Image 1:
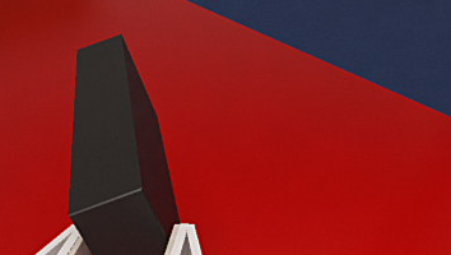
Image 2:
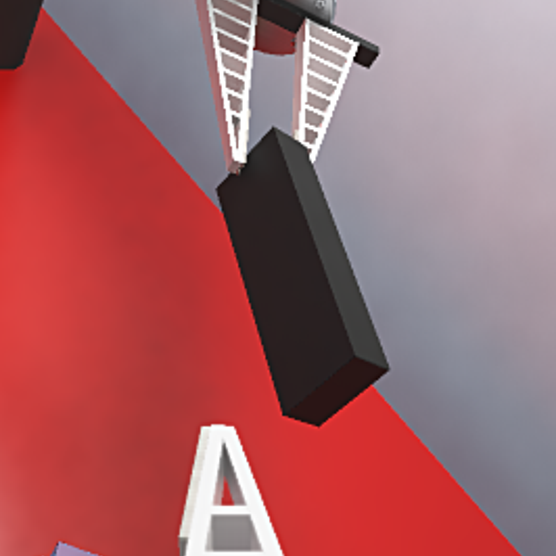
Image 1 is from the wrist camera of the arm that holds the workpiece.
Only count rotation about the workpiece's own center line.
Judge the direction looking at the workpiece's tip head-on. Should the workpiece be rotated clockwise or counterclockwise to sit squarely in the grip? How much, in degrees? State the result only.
15.1° counterclockwise

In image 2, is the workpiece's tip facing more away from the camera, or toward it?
toward
